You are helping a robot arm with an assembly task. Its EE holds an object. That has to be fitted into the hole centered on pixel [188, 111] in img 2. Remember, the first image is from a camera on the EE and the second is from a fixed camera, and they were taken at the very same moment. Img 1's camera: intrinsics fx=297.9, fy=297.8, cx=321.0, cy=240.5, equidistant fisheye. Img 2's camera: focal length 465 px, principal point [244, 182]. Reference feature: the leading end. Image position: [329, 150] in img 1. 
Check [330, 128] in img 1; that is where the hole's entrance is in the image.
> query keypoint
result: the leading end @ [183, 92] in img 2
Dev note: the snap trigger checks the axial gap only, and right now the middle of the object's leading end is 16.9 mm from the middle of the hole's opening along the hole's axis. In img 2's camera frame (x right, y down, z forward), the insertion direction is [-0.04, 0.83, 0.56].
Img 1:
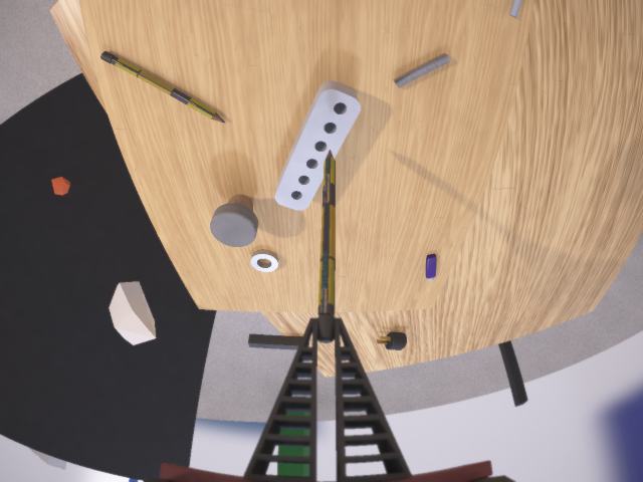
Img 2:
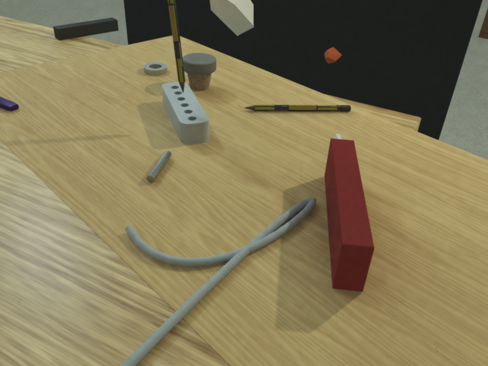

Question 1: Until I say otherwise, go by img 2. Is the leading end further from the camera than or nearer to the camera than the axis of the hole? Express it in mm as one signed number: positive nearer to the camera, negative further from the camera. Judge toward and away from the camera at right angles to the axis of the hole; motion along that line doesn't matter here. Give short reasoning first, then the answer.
Img 2: leading end at [183, 92], hole at [188, 111]
Img 1: leading end at [329, 150], hole at [330, 128]
Let g be the gap along the axis, d the offset away from img 2's camera, and s the offset to the right in img 2
s ≈ -4.3 mm
In img 2 it looks 18.1 mm out along the axis: 0.9 g + 0.43 d = 18.1
In img 1 it looks -1.0 mm across the axis (right is positive): -0.65 d - 0.76 s = -1.0
Solving: g = 17.0 mm, d = 6.6 mm
So: -6.6
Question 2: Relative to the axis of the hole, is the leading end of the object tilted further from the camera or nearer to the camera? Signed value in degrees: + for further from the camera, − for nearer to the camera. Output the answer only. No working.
-10
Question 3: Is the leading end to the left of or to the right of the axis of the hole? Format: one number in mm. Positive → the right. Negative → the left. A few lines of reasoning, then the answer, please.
Leading end at [183, 92], hole at [188, 111]
Gap along the axis ≈ 16.9 mm
Pushed straight in, it lands at [183, 108]
Its miss has a component of 4.4 px to the left
Scale that way ≈ 1.04 px/mm
Offset = 4.4 / 1.04 = 4.2 mm
So: -4.2
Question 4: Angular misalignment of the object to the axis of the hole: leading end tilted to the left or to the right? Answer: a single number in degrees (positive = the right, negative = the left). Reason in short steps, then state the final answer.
Leading end at [183, 92]
50 mm back along its center line: [176, 38]
If it were straight, that would be at [181, 40]
The difference has a component of 5.0 px to the left
At about 1.12 px/mm, that's 5.0 / 1.12 = 4.5 mm
Its tail end leans asin(4.5 / 50) = 5° that way, so its leading end points to the right
So: 5
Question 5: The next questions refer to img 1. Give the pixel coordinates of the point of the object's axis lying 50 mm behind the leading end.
[328, 211]
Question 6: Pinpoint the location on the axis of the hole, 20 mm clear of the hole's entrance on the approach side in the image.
[331, 141]
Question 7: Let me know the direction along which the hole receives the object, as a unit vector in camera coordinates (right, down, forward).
[0.00, -0.71, 0.70]
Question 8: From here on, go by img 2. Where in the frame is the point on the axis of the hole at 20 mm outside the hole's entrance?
[187, 92]
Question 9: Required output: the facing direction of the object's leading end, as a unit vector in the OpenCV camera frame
[0.07, 0.91, 0.42]
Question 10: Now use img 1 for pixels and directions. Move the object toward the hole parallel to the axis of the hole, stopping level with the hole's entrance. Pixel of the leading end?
[329, 138]
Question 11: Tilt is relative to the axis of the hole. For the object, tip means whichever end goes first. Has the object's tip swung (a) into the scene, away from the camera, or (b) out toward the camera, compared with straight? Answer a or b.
b
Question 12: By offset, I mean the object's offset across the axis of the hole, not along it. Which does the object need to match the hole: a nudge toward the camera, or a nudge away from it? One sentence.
It needs a nudge toward the camera.
